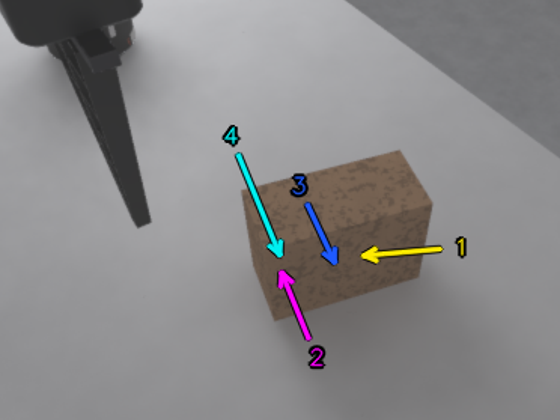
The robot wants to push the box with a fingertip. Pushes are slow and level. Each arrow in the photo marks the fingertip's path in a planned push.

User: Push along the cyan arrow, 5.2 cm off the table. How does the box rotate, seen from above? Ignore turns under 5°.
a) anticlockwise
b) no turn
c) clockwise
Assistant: a

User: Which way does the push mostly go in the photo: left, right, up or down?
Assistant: down

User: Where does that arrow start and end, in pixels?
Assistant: From (238, 155) to (279, 254)
